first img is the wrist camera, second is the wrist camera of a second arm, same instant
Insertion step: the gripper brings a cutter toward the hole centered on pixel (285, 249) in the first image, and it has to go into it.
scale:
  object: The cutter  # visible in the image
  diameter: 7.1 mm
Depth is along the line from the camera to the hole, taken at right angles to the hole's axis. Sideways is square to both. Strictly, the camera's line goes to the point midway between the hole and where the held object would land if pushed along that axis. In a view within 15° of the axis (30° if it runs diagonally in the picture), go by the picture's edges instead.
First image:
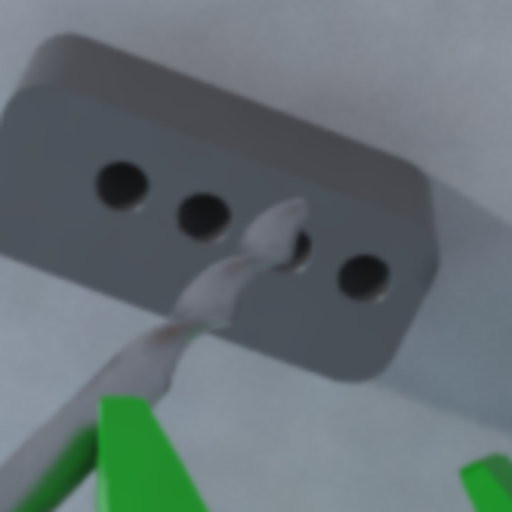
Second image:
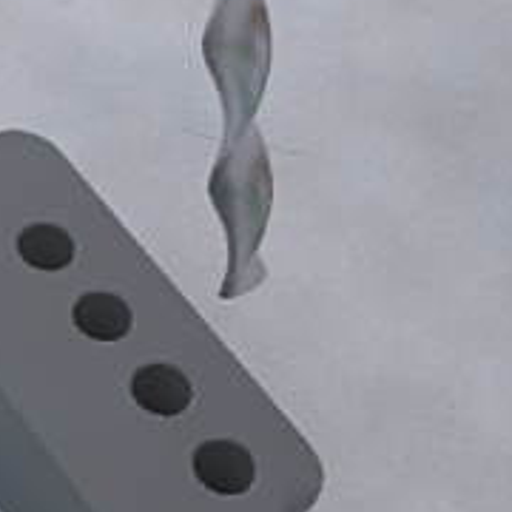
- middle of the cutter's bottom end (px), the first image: [293, 219]
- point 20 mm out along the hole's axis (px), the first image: [279, 320]
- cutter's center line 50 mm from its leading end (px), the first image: [113, 403]
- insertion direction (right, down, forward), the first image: [0.17, -0.40, 0.90]
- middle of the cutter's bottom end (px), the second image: [242, 283]
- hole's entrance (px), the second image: [162, 388]
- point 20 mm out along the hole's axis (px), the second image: [208, 286]
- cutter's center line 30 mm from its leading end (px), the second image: [236, 58]
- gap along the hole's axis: 11.5 mm
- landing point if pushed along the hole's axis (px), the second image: [215, 341]
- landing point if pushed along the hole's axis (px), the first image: [295, 182]
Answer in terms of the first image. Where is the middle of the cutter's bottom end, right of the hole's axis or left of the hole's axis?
right
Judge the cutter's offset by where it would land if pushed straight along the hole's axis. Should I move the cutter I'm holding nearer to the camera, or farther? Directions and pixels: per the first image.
I should move it farther.
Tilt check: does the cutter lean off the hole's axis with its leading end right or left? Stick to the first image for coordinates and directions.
right
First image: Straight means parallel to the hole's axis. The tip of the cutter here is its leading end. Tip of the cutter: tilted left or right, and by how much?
Right by 21°
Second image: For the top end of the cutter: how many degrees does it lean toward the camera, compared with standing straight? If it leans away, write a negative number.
-5°
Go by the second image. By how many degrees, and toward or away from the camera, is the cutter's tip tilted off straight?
5 degrees, toward the camera.
